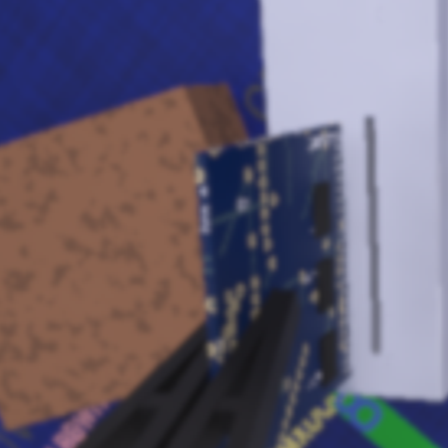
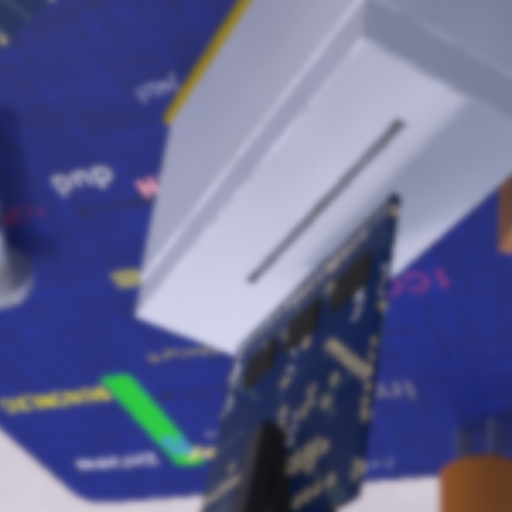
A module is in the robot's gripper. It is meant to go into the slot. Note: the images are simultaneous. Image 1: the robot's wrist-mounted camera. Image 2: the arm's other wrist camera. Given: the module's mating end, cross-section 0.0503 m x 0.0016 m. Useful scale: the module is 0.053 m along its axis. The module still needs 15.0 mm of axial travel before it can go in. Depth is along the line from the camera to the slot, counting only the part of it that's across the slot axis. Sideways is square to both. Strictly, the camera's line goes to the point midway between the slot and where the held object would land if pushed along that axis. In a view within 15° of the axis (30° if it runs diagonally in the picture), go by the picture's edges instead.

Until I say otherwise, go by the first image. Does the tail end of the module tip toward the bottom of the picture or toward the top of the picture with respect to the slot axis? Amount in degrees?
Down, 2°

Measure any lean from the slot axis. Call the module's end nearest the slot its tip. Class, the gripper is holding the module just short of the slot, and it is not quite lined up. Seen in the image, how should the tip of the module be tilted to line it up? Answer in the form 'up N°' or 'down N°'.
down 2°

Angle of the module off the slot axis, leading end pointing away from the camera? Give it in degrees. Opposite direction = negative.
4

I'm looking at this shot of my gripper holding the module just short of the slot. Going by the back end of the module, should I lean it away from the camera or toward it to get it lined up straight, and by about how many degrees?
Away from the camera, 4°
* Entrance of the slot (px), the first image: (373, 239)
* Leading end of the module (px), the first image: (342, 252)
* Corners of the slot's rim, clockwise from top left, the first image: (364, 116), (374, 117), (381, 355), (372, 354)
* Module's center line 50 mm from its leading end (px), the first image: (221, 324)
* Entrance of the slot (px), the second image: (317, 210)
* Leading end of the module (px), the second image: (310, 278)
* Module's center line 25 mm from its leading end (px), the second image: (288, 397)
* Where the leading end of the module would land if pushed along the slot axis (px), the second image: (317, 211)
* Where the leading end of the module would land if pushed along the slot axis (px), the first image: (373, 238)
